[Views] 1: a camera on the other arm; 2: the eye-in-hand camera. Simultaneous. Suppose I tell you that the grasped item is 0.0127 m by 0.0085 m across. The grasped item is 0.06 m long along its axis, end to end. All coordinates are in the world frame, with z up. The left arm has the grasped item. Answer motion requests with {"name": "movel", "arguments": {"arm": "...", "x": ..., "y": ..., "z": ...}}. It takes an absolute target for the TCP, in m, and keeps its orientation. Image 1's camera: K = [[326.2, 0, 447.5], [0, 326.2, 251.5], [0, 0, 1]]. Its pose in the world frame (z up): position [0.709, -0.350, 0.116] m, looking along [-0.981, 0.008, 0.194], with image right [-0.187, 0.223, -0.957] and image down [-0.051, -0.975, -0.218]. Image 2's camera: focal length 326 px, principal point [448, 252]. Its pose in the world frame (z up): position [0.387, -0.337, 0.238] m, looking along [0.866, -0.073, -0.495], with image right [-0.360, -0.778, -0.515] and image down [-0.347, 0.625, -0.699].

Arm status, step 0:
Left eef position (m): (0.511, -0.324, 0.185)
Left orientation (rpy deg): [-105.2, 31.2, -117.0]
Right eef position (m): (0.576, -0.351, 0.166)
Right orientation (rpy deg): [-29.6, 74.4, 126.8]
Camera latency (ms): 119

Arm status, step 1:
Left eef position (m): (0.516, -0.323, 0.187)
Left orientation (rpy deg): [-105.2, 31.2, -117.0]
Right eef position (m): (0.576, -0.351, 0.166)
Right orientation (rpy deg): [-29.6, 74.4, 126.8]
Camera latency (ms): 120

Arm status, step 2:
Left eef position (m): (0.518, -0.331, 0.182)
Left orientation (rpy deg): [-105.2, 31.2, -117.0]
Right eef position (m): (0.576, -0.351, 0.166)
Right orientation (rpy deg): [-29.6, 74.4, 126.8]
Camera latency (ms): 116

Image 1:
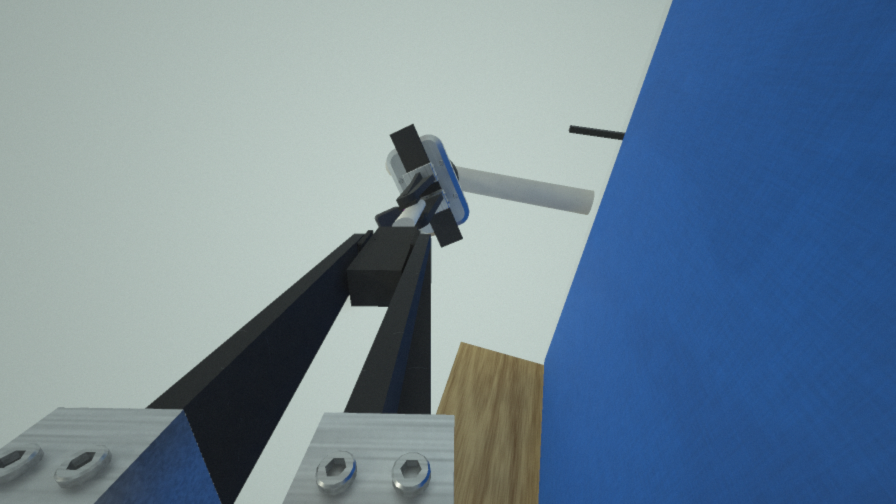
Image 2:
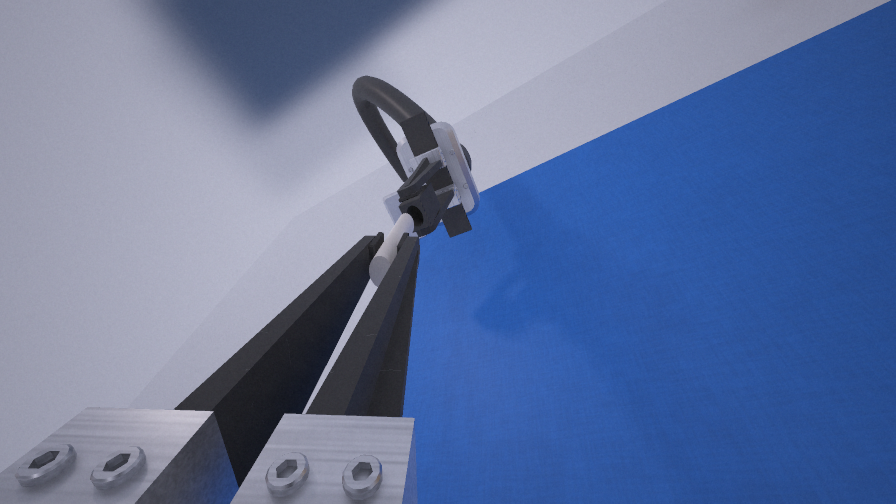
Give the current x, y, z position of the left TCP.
(0.518, -0.331, 0.182)
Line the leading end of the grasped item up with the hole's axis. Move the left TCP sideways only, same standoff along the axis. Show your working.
Now at (0.518, -0.331, 0.182)
Move by (-0.001, -0.001, -0.001)
x: 0.518 - 0.001 = 0.517
y: -0.331 - 0.001 = -0.332
z: 0.182 - 0.001 = 0.181
Final answer: {"name": "movel", "arguments": {"arm": "left", "x": 0.517, "y": -0.332, "z": 0.181}}
